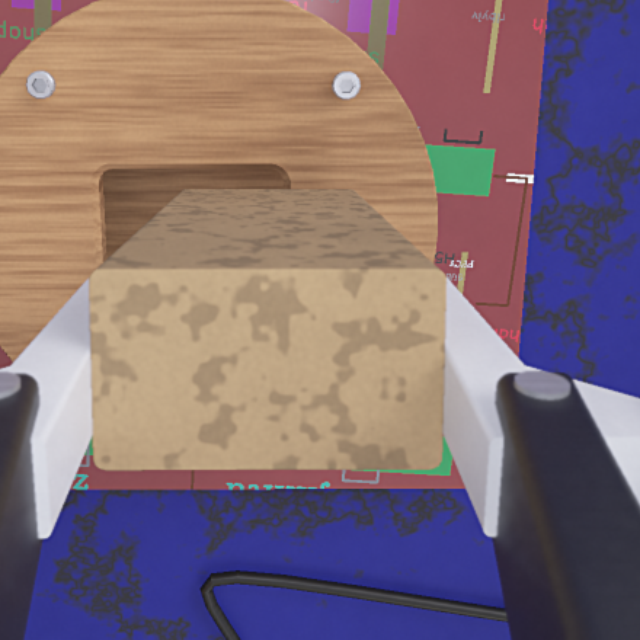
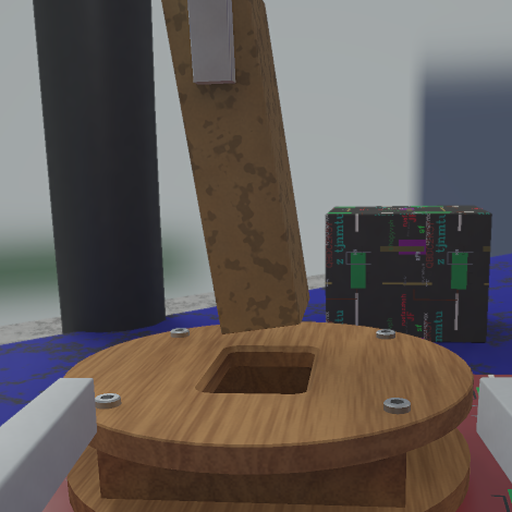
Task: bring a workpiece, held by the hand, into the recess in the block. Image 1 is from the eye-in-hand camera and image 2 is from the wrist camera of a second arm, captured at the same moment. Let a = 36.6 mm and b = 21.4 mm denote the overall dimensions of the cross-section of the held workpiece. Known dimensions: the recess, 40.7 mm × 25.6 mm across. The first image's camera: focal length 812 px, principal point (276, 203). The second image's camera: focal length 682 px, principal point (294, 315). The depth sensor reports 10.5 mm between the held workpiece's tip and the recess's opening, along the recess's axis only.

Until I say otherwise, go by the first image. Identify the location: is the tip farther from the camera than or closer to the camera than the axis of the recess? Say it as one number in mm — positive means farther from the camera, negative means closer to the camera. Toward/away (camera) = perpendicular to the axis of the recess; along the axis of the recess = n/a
-3.1
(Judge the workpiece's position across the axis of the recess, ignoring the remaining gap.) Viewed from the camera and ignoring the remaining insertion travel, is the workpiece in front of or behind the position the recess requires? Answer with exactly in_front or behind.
in_front
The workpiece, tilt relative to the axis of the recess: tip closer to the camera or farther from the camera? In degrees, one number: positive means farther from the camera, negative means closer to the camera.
+8
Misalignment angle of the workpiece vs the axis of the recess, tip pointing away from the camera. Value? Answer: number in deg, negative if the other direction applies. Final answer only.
+8
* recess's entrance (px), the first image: (191, 227)
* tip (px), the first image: (268, 239)
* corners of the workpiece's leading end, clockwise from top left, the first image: (180, 188), (356, 188), (355, 290), (181, 290)
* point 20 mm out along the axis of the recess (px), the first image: (182, 254)
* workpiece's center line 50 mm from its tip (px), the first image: (268, 292)
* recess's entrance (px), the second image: (263, 366)
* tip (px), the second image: (269, 314)
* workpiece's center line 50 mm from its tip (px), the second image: (239, 137)
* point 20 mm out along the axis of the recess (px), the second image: (260, 293)
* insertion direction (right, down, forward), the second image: [0.02, 0.98, 0.22]
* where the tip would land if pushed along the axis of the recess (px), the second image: (270, 350)
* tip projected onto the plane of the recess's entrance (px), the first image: (268, 225)
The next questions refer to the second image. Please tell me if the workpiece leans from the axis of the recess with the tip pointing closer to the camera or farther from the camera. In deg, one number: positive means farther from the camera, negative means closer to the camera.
-1
